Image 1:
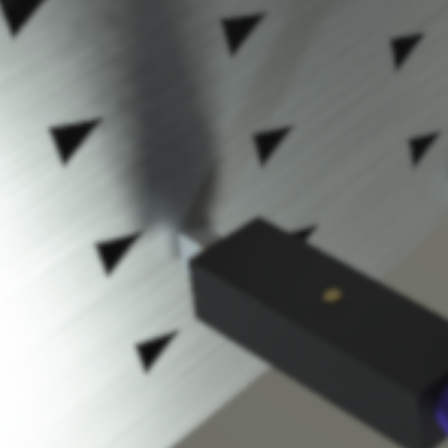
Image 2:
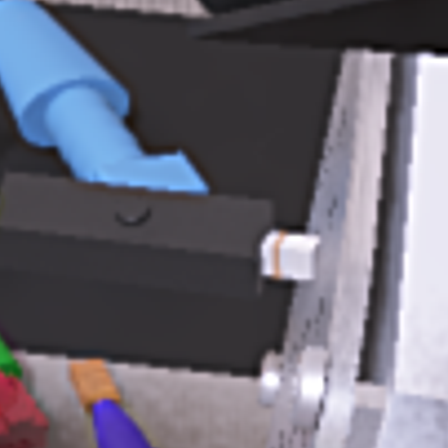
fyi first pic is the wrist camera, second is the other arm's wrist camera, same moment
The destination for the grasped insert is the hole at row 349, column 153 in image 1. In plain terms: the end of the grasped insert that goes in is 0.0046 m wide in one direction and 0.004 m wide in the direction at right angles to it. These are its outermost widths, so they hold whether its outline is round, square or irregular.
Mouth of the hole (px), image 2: (331, 213)
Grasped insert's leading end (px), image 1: (192, 245)
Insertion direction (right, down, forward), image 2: [0.97, 0.18, -0.16]
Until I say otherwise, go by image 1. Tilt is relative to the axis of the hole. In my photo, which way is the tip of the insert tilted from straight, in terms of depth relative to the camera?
Away from the camera
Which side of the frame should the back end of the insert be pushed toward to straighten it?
Left
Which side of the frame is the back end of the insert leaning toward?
Right
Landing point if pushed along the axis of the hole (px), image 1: (189, 243)
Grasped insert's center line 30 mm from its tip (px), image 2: (37, 223)
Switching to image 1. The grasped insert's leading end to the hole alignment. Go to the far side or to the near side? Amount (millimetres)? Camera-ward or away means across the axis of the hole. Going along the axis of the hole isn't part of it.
Far side, 8.3 mm
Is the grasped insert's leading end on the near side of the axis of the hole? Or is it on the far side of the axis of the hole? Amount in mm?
Near side, 8.3 mm
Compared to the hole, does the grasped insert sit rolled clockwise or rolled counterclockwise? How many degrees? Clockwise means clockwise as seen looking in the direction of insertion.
Clockwise, 13°
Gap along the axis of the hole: 0.4 mm
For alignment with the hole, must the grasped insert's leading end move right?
No
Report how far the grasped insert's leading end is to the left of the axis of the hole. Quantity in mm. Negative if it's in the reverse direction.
-8.7
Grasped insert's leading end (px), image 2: (315, 256)
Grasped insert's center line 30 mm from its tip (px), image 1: (418, 378)
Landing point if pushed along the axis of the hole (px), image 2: (318, 257)
